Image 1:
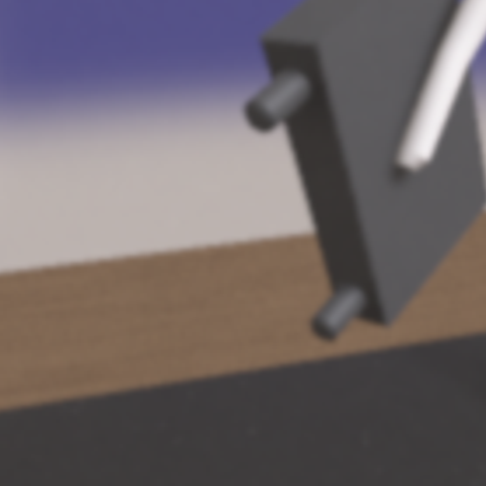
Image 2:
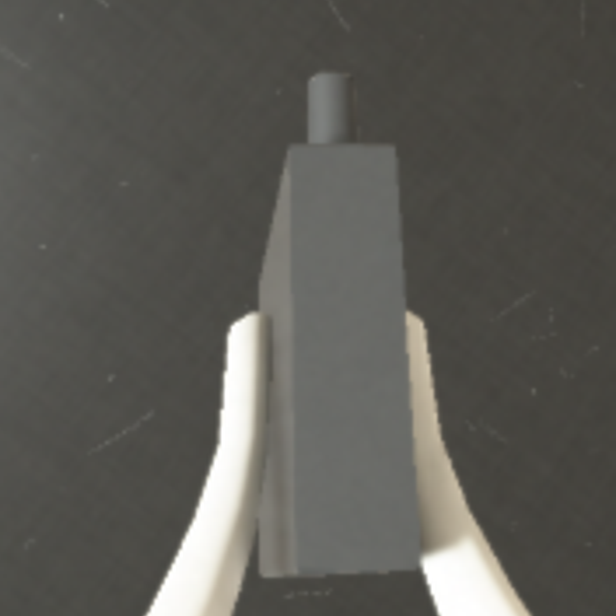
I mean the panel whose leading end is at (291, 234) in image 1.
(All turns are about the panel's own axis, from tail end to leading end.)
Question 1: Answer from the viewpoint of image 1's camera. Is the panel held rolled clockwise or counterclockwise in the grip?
counterclockwise
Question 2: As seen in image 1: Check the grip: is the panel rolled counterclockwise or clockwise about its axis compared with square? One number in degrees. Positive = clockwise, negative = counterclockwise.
-6.9
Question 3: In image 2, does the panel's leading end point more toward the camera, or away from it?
away
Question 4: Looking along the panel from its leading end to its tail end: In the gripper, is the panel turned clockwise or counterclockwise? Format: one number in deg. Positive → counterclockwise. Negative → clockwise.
6.9
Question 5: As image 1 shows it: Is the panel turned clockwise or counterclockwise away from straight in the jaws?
counterclockwise
